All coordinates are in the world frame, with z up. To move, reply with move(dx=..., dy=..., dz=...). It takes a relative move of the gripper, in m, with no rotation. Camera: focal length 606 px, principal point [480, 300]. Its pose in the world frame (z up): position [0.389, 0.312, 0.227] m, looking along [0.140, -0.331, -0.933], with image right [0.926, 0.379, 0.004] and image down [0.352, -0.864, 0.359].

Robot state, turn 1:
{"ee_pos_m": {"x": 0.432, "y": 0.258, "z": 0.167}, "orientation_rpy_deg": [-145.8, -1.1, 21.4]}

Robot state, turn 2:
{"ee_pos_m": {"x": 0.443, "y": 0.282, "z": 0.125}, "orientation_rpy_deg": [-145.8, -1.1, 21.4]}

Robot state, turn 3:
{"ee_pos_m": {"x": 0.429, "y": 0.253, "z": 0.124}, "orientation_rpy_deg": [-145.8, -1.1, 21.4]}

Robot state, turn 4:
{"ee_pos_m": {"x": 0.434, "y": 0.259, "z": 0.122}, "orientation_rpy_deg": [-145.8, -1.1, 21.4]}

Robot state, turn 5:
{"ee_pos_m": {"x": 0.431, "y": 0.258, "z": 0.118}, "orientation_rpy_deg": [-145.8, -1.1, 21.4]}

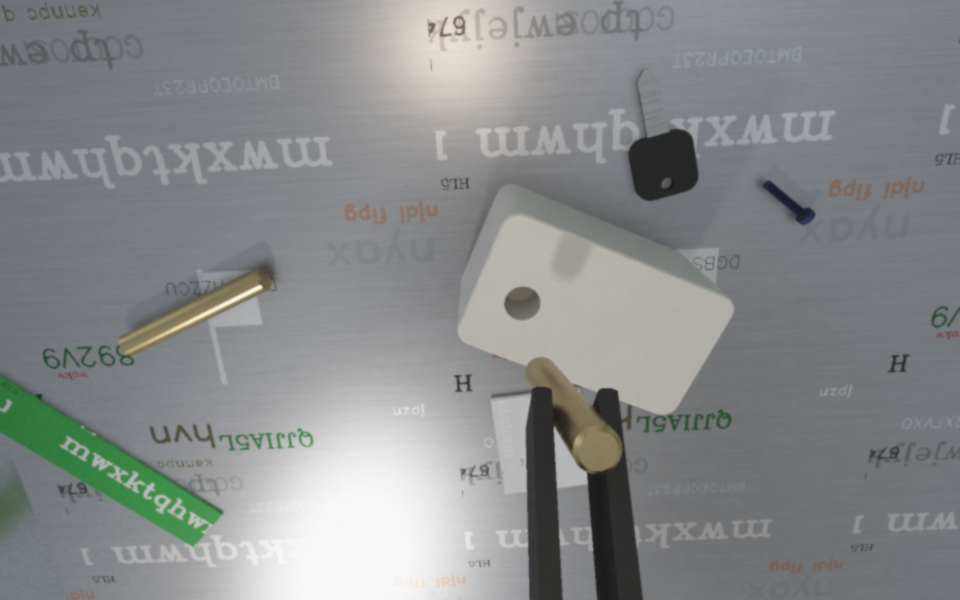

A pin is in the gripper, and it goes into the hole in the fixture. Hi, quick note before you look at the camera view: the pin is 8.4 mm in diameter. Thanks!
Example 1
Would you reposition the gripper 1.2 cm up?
move(dx=0.000, dy=0.000, dz=0.012)
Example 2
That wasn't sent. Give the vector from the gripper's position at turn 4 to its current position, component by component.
{"x": -0.003, "y": -0.001, "z": -0.004}
